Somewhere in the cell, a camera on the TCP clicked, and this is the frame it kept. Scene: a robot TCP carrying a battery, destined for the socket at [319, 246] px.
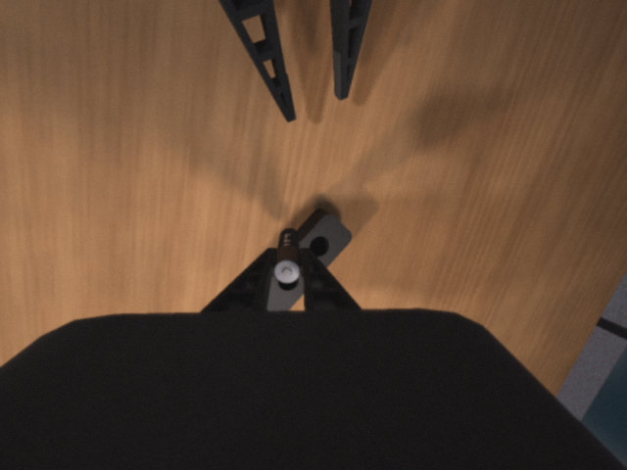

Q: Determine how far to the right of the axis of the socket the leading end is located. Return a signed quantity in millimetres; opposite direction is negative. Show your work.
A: Leading end at (289, 237), socket at (319, 246)
Gap along the axis ≈ 1.8 mm
Pushed straight in, it lands at (289, 236)
Its miss has a component of 30.7 px to the left
Scale that way ≈ 1.32 px/mm
Offset = 30.7 / 1.32 = 23.3 mm
Final answer: -23.3
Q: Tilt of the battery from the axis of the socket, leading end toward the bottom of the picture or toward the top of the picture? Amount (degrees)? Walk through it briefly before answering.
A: Leading end at (289, 237)
50 mm back along its center line: (287, 271)
If it were straight, that would be at (311, 266)
The difference has a component of 3.2 px toward the bottom of the picture
At about 1.73 px/mm, that's 3.2 / 1.73 = 1.8 mm
Its rear end leans asin(1.8 / 50) = 2° that way, so its leading end points toward the top of the picture
Final answer: up, 2°
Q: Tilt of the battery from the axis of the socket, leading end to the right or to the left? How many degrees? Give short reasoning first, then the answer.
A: Leading end at (289, 237)
50 mm back along its center line: (287, 271)
If it were straight, that would be at (311, 266)
The difference has a component of 24.2 px to the left
At about 1.86 px/mm, that's 24.2 / 1.86 = 13.0 mm
Its rear end leans asin(13.0 / 50) = 15° that way, so its leading end points to the right
Final answer: right, 15°
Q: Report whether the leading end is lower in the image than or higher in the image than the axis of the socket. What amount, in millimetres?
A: higher, 10.6 mm
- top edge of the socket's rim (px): (319, 236)
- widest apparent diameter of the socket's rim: 21 px
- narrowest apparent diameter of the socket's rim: 18 px
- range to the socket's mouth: 19.0 cm
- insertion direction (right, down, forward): [-0.32, -0.30, 0.90]
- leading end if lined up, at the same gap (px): (320, 247)
